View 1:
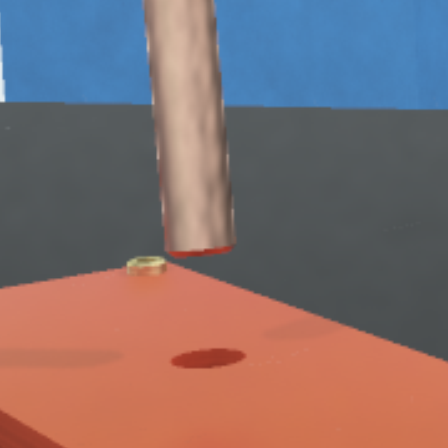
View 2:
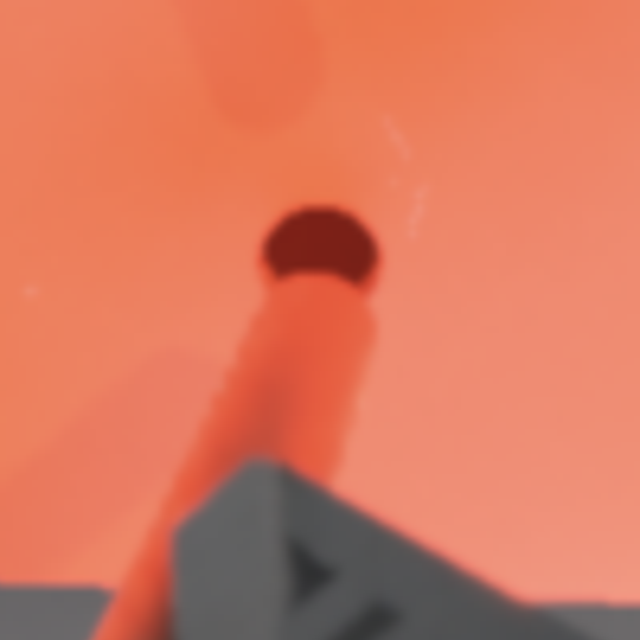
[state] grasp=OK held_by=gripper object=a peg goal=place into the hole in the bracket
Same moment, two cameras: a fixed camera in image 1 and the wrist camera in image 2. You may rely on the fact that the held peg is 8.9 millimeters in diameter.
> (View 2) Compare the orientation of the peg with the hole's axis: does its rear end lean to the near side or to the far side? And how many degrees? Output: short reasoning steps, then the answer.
Tip at [316, 330]
20 mm back along its center line: [270, 446]
If it were straight, that would be at [310, 455]
The difference has a component of 6.2 px to the near side
At about 14.8 px/mm, that's 6.2 / 14.8 = 0.4 mm
Its rear end leans asin(0.4 / 20) = 1° that way, so its tip points to the far side
=> 1 degree to the near side
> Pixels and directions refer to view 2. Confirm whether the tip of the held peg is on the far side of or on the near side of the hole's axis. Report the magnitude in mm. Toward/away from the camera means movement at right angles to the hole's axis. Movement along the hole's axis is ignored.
0.0 mm
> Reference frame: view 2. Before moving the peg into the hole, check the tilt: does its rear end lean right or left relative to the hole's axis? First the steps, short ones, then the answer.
Tip at [316, 330]
20 mm back along its center line: [270, 446]
If it were straight, that would be at [310, 455]
The difference has a component of 40.6 px left
At about 16.56 px/mm, that's 40.6 / 16.56 = 2.5 mm
Its rear end leans asin(2.5 / 20) = 7° that way, so its tip points right
=> left
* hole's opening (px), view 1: [208, 358]
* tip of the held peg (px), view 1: [201, 253]
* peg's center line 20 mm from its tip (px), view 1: [187, 97]
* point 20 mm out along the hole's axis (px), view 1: [198, 205]
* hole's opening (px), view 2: [319, 262]
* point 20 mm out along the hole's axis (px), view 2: [315, 365]
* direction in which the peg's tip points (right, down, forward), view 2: [0.26, -0.35, 0.90]
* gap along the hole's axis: 13.8 mm
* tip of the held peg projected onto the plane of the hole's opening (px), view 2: [319, 262]
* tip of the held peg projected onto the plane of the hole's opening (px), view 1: [208, 358]
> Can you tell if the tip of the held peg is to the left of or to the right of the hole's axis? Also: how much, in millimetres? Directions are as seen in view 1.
0.0 mm
